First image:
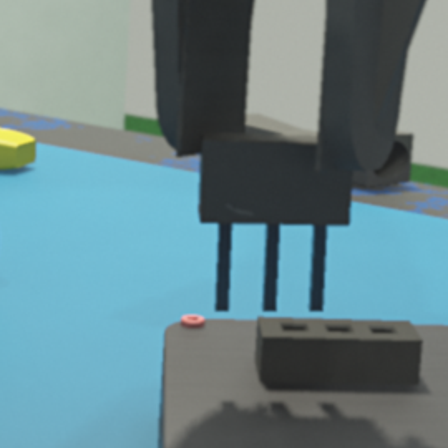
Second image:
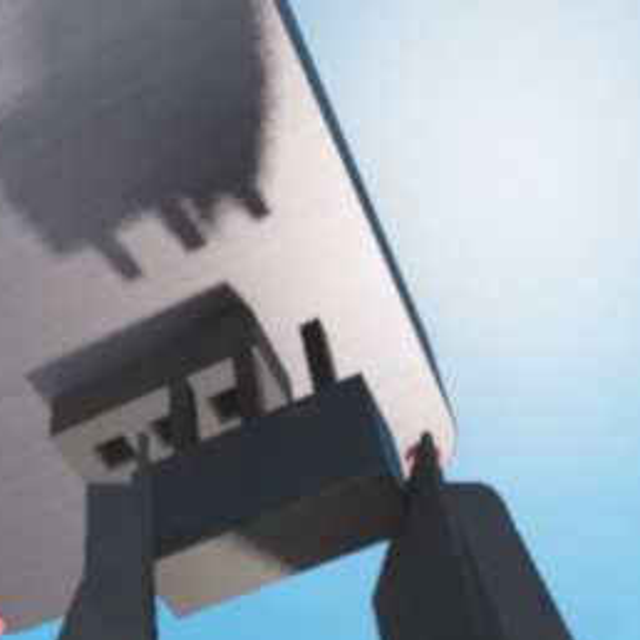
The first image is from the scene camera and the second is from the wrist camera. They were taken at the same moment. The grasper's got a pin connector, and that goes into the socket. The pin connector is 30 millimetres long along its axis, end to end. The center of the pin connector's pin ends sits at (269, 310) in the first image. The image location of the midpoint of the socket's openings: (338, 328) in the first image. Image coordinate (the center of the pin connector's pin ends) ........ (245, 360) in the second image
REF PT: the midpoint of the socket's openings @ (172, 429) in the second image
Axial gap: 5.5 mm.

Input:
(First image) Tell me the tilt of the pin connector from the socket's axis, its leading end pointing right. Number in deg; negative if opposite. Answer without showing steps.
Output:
+1
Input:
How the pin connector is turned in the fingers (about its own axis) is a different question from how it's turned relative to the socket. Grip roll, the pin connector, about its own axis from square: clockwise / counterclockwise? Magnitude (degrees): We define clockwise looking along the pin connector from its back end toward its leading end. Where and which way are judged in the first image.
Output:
counterclockwise, 30 deg
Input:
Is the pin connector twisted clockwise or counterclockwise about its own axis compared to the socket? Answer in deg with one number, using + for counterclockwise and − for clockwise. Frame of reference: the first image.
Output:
+1
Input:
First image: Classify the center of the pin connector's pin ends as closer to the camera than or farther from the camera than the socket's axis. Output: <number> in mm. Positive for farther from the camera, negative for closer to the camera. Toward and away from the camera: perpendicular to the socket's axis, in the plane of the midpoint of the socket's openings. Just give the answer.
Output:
-10.6
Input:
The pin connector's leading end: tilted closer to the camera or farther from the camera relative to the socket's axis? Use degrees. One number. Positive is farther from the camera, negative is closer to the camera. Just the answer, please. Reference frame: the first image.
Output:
0
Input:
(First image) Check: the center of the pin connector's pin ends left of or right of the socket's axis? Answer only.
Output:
left
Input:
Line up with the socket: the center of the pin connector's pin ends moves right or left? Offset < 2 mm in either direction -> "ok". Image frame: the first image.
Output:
right
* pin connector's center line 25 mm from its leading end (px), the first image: (275, 165)
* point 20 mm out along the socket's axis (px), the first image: (347, 219)
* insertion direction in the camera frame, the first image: [-0.08, 0.99, 0.12]
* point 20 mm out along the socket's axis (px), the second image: (176, 543)
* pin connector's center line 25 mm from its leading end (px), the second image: (269, 515)
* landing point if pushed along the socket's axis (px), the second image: (242, 331)
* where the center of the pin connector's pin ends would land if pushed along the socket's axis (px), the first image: (266, 341)
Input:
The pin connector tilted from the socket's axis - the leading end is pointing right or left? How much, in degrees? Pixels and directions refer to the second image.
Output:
left, 1 deg
